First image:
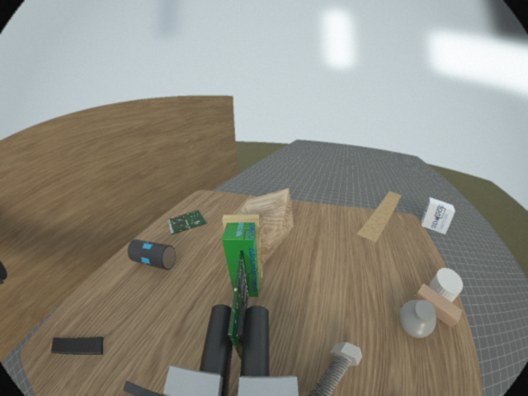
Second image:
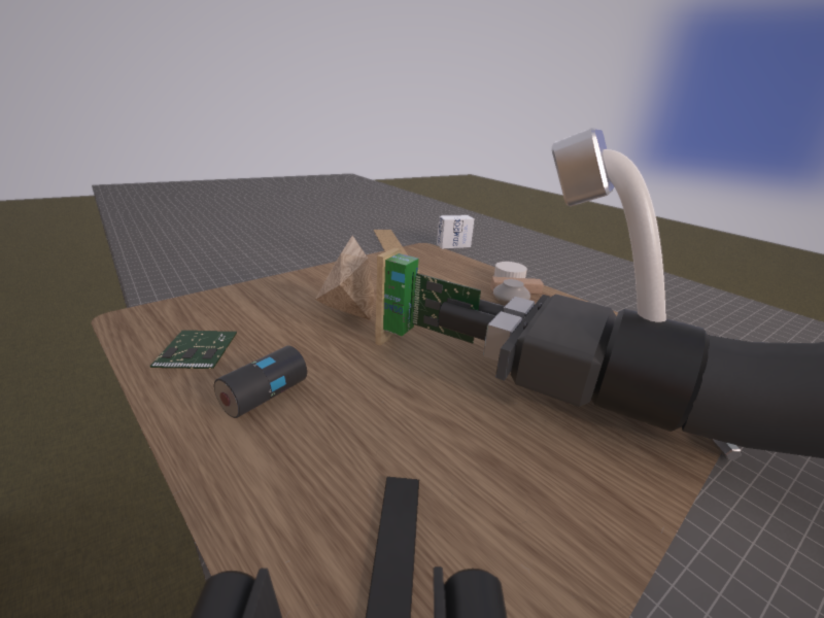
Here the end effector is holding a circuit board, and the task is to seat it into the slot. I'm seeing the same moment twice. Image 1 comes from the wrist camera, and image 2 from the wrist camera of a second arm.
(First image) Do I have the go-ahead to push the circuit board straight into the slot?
Yes. It's lined up and straight, so slide it straight in.
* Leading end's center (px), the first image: (244, 276)
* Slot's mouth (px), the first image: (244, 273)
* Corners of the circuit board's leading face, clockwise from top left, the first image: (239, 254), (242, 254), (248, 294), (246, 294)
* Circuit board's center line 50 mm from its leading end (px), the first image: (237, 348)
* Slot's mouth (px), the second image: (411, 298)
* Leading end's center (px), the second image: (414, 299)
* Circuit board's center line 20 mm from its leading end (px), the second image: (438, 306)
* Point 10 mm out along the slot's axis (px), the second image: (423, 301)
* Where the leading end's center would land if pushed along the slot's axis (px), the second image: (411, 298)
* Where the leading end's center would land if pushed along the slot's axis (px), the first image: (244, 273)
